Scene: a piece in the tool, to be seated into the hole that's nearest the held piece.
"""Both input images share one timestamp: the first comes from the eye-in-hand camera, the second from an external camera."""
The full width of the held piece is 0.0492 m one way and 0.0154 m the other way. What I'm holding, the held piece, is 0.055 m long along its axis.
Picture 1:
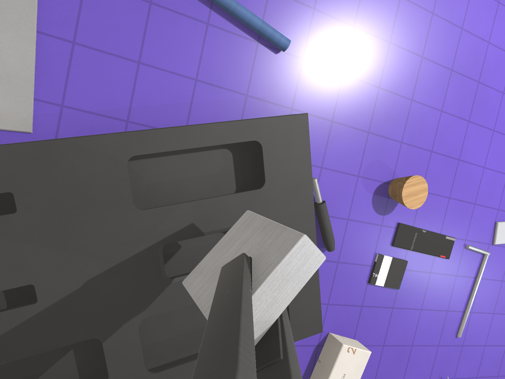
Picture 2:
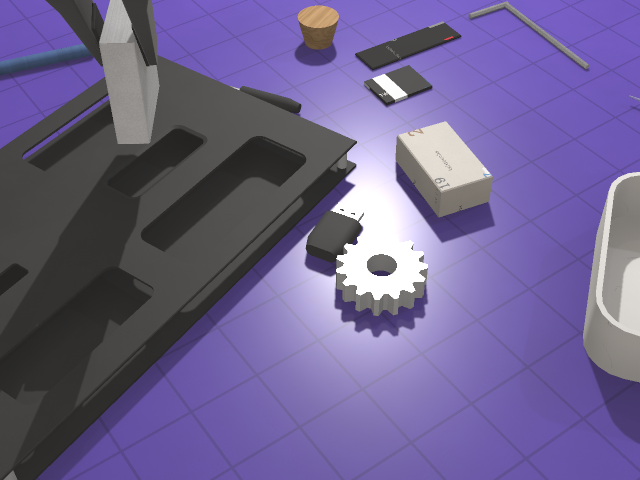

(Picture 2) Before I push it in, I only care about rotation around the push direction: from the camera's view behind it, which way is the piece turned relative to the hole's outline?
Counterclockwise
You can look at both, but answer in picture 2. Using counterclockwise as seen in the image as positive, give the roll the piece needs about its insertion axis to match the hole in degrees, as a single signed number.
-37
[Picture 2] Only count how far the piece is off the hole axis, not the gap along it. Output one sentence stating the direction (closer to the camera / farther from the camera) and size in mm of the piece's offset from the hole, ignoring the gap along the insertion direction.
The piece is 5.5 mm farther from the camera.
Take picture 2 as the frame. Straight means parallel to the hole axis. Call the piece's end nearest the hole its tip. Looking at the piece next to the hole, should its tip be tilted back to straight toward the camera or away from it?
Its tip should be tilted back away from the camera.
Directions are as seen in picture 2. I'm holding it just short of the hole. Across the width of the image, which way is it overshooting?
To the left.
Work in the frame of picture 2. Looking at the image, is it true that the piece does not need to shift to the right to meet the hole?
No
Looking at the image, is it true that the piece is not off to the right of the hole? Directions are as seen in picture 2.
Yes
